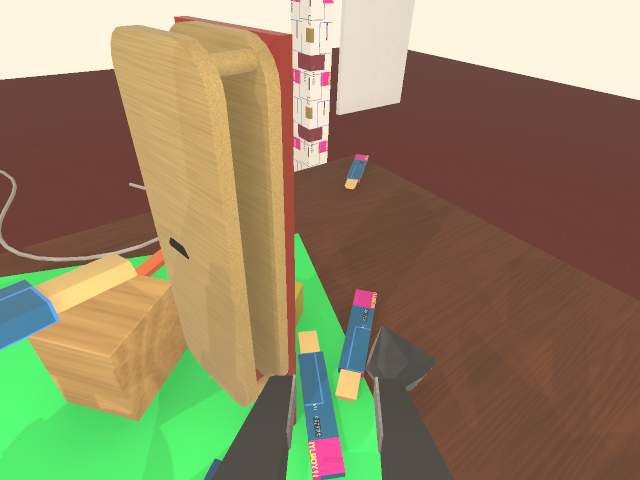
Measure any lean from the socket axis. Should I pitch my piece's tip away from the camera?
No.
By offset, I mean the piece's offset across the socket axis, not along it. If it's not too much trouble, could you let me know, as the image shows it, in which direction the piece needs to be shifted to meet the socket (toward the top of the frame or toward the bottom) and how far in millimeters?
Toward the bottom of the frame, 2.4 mm
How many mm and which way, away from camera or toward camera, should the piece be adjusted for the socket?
38.3 mm away from the camera.
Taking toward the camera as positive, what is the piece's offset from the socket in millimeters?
38.3 mm
